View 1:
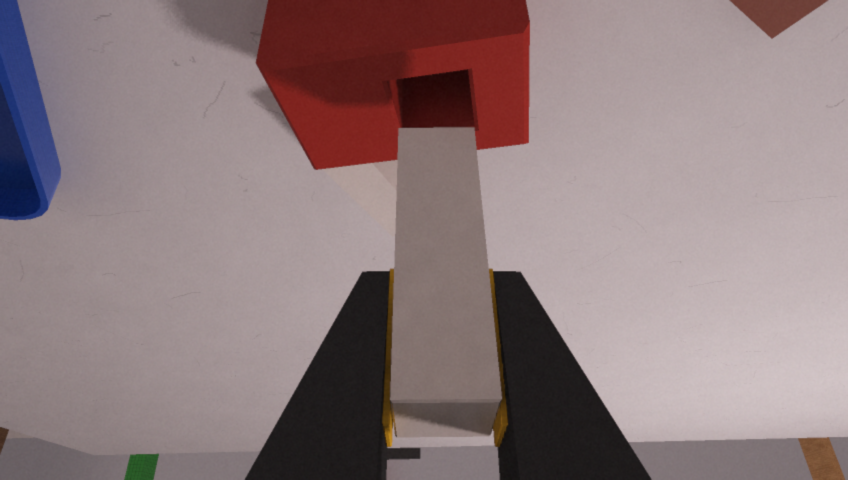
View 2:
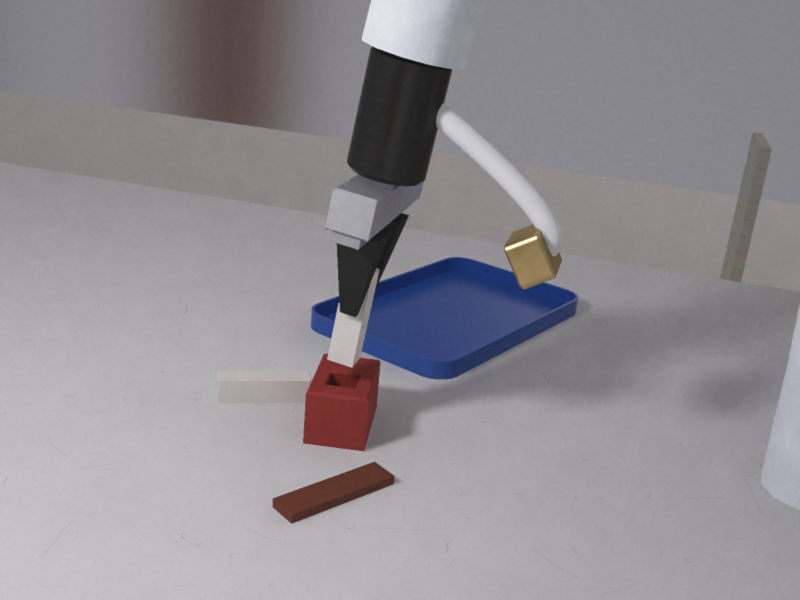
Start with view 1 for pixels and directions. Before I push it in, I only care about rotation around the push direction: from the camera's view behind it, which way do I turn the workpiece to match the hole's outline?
Counterclockwise
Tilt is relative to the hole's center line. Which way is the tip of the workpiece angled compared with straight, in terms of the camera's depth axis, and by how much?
Away from the camera, 7°
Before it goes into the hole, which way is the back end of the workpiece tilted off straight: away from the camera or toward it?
The back end is tilted 7° toward the camera.
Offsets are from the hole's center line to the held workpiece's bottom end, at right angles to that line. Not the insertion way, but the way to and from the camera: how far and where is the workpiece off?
0.8 mm too far from the camera
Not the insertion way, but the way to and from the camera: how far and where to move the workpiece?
0.8 mm closer to the camera
